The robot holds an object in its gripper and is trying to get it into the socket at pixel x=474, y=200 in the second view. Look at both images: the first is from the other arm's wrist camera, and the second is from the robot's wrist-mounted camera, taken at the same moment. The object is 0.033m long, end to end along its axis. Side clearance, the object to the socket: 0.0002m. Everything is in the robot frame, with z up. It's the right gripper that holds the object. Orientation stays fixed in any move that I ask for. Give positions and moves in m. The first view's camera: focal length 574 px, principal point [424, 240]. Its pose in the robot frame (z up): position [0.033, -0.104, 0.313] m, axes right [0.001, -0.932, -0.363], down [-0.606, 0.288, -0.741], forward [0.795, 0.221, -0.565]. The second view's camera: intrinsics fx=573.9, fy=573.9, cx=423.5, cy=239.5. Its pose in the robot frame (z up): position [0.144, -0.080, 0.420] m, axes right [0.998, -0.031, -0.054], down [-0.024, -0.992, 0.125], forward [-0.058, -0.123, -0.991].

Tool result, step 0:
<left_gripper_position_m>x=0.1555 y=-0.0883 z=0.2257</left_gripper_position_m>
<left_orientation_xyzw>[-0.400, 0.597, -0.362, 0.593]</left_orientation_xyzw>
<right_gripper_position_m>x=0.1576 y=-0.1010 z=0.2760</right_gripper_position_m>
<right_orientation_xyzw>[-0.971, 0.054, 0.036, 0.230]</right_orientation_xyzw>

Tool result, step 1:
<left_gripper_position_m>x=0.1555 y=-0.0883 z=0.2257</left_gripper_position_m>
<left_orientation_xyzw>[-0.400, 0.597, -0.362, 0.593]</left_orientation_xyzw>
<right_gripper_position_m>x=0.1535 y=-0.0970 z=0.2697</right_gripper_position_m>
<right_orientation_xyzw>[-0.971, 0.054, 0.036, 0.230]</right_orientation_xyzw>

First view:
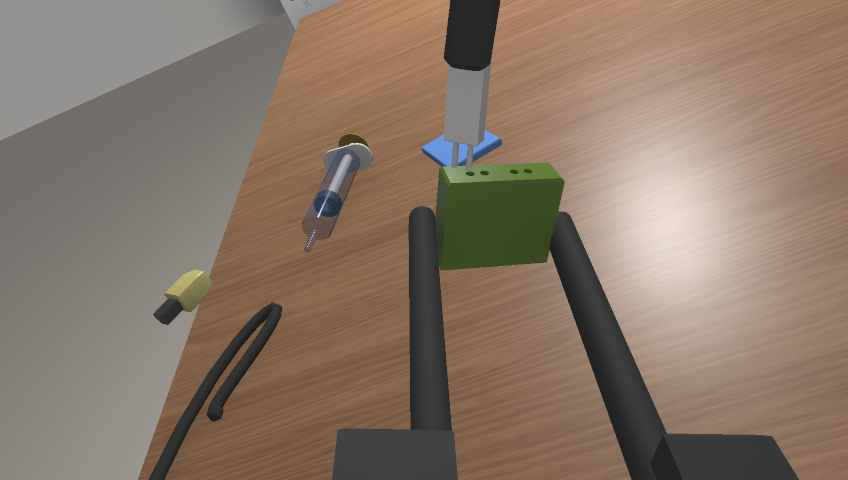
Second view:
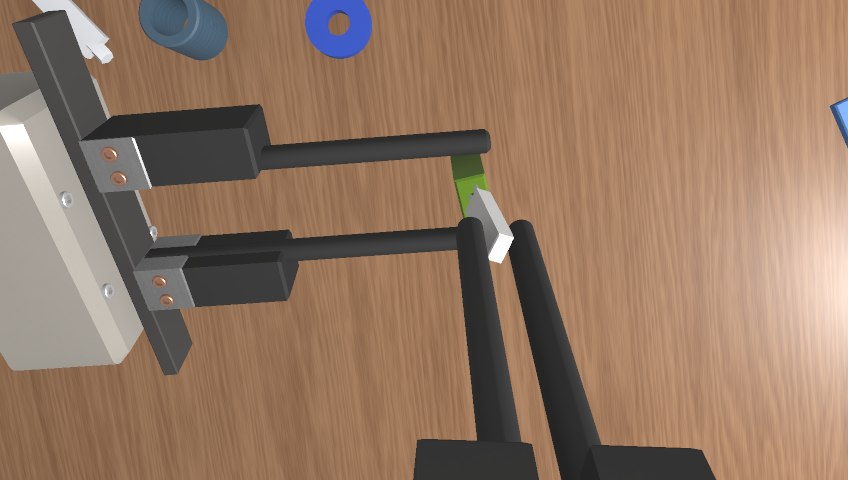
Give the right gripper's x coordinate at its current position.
0.1535
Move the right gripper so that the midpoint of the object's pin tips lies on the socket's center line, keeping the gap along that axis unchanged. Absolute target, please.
x=0.1542 y=-0.1006 z=0.2680
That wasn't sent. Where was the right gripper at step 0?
x=0.1576 y=-0.1010 z=0.2760
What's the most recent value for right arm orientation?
[-0.971, 0.054, 0.036, 0.230]
